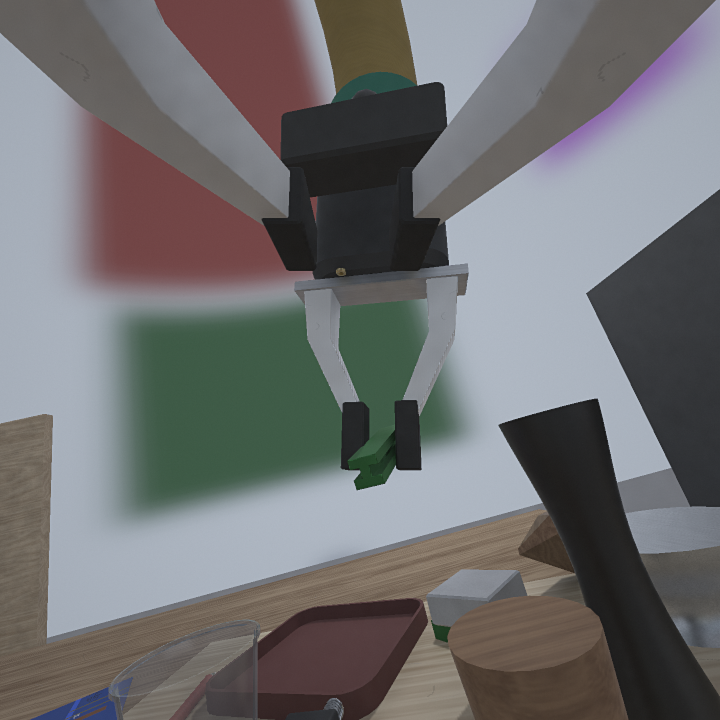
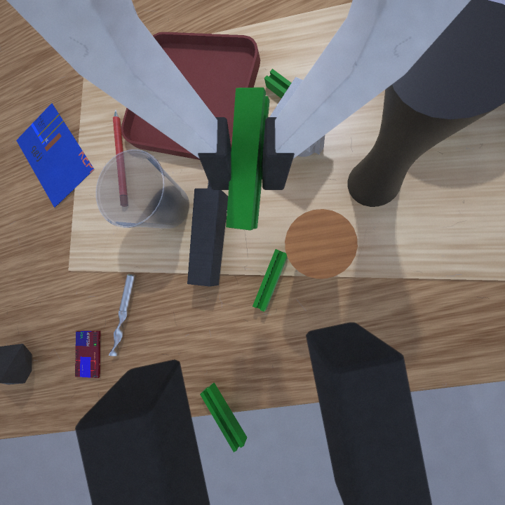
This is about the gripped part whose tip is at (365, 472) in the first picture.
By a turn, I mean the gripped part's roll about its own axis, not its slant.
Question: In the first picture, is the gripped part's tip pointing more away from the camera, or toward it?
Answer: Toward
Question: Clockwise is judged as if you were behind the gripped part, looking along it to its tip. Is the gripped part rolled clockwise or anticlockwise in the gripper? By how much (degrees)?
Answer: 15° clockwise
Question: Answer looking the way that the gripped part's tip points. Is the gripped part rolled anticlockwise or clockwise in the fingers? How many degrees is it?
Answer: 15° clockwise
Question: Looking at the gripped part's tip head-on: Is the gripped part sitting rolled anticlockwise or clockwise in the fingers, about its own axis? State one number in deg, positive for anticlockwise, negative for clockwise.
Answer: 15
